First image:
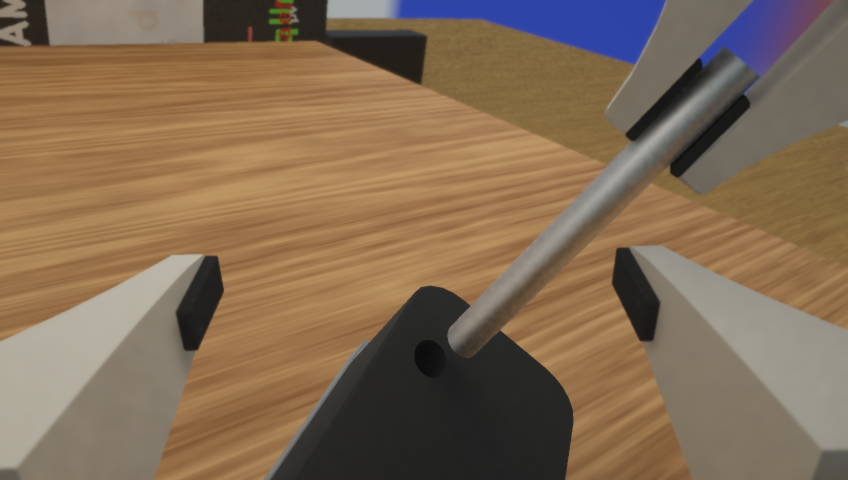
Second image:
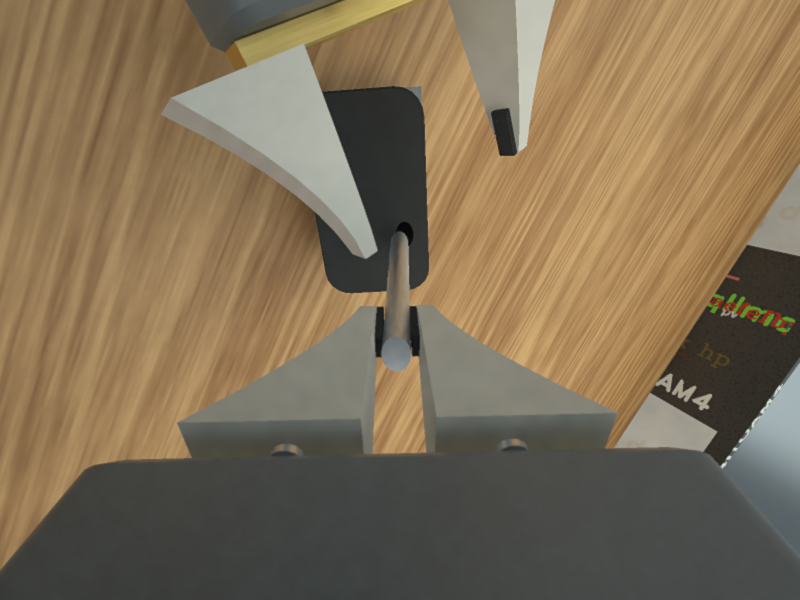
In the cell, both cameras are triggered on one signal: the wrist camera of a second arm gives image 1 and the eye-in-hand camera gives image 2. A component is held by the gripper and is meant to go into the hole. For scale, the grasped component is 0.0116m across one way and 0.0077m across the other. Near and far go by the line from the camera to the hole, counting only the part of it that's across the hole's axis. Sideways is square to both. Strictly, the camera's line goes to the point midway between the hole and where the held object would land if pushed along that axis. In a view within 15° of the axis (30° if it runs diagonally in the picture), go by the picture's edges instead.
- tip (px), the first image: [462, 340]
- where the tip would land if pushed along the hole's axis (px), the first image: [441, 361]

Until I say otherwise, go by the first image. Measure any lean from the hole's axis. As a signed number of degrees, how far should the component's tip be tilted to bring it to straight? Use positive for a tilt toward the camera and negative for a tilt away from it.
-3°

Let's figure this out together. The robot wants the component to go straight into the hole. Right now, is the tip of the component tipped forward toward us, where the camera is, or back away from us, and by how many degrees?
Forward toward us, 3 degrees.
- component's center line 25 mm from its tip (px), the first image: [540, 262]
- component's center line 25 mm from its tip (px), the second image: [398, 269]
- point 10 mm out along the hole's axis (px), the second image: [404, 241]
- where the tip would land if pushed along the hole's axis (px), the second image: [399, 238]
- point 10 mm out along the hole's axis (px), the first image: [458, 330]
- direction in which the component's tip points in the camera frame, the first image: [-0.59, 0.68, 0.44]

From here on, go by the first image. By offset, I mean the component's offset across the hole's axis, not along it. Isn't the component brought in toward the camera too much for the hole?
No

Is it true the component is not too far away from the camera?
No
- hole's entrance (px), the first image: [430, 358]

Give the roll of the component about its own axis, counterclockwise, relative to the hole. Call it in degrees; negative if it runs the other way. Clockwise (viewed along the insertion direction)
-3
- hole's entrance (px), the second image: [404, 234]
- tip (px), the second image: [399, 244]

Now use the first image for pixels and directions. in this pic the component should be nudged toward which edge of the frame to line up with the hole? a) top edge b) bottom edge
a

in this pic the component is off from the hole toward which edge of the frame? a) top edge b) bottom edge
b
